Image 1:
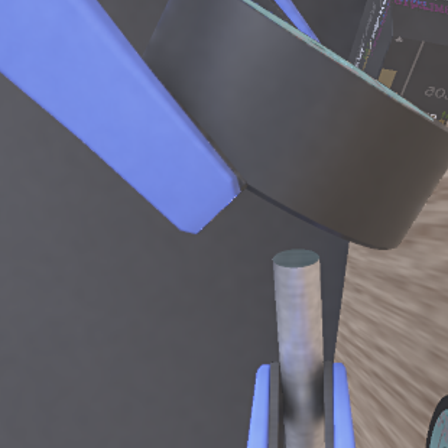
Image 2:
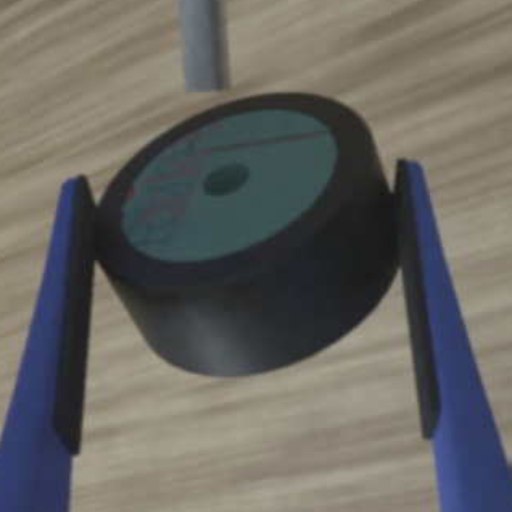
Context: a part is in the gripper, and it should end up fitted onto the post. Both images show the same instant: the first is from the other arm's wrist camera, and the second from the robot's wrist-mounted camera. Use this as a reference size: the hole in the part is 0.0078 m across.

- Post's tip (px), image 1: (296, 258)
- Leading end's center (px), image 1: (268, 168)
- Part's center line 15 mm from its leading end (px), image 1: (318, 78)
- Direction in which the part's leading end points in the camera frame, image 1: [-0.51, 0.79, 0.34]
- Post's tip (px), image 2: (207, 91)
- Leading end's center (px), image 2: (226, 179)
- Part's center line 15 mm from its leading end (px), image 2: (258, 249)
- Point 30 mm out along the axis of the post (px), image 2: (219, 280)
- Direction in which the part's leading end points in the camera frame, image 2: [-0.33, -0.74, -0.59]
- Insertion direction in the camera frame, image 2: [-0.05, -0.99, -0.15]
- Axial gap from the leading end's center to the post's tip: 13 mm
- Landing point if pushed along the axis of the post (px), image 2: (221, 91)
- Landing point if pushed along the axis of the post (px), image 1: (274, 250)
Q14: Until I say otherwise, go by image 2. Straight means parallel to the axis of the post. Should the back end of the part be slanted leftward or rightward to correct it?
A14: It should be slanted leftward.
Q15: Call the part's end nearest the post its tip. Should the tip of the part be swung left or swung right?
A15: It should be swung right.
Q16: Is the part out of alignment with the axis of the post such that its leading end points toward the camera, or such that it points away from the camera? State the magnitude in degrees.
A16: Toward, 28.7°
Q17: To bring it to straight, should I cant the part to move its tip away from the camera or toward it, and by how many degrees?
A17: Tip away from the camera, 28.7°
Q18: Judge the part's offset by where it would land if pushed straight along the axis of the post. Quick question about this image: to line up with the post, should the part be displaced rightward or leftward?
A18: It should be displaced leftward.
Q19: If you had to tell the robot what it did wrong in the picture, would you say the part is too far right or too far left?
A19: I'd say it's too far right.
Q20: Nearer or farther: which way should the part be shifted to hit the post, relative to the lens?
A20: Farther
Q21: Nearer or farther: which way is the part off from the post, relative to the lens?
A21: Nearer
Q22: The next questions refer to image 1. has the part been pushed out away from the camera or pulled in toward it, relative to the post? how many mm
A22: pushed out away from the camera, 4 mm
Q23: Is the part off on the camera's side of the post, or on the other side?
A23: the other side
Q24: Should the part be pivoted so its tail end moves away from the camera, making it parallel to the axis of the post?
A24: No
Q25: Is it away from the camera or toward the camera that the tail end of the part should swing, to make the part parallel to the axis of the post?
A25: Toward
